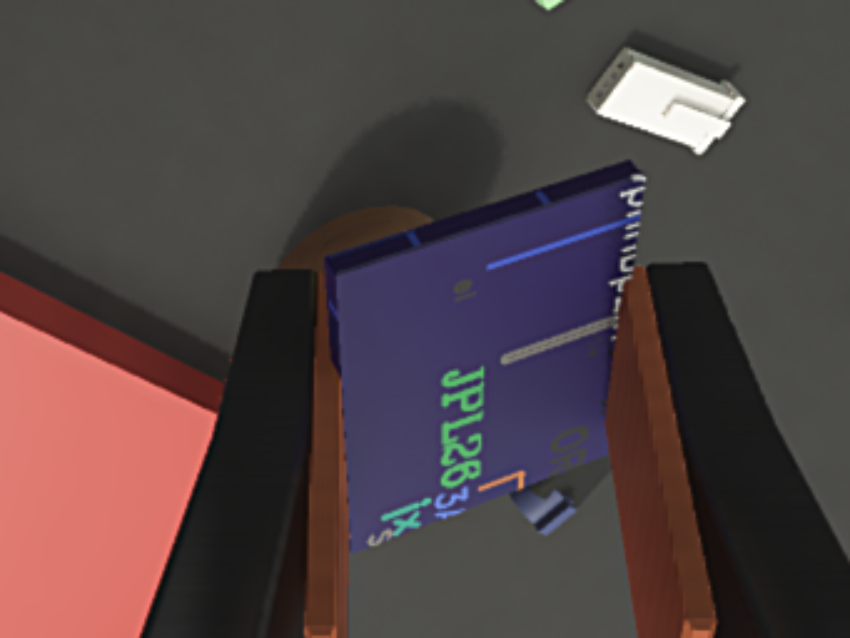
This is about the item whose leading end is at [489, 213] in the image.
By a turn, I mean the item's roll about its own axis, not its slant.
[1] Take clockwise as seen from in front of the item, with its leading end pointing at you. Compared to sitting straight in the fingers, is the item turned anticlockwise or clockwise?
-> anticlockwise

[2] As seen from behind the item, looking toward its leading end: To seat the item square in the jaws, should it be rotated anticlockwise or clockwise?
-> anticlockwise

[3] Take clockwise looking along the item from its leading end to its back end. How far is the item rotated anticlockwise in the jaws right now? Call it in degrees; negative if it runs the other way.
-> 24

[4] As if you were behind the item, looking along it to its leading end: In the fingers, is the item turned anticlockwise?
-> no
